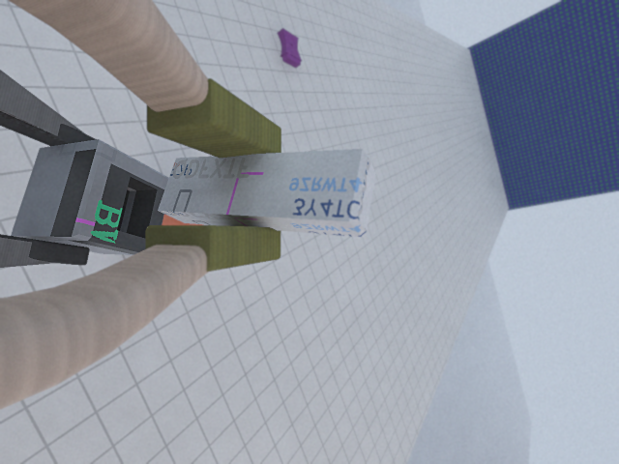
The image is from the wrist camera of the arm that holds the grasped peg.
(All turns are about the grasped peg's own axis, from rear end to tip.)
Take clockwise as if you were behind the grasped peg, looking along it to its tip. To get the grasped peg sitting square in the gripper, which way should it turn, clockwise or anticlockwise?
Anticlockwise
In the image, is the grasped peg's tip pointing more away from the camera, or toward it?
Away
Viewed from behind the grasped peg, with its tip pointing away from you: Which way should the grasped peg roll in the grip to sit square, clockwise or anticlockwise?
Anticlockwise
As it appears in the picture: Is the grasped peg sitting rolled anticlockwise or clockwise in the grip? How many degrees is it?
Clockwise, 19°
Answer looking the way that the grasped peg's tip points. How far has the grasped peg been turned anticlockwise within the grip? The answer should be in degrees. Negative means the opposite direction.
-19
